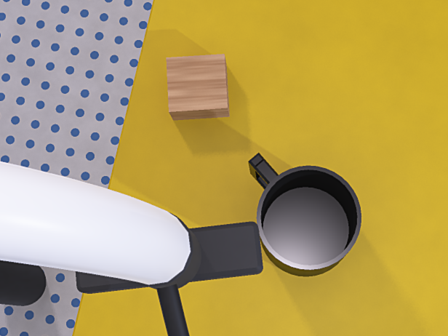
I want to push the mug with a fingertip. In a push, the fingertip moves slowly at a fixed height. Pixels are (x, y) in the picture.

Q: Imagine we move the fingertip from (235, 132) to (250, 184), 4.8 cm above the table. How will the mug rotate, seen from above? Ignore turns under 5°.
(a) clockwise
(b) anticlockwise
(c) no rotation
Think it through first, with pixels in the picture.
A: In the picture, it goes mostly down.
The center of mass is at (302, 220).
The push's line passes left of the center of mass.
Pushing down, left of the center of mass, turns it counterclockwise.
Answer: b
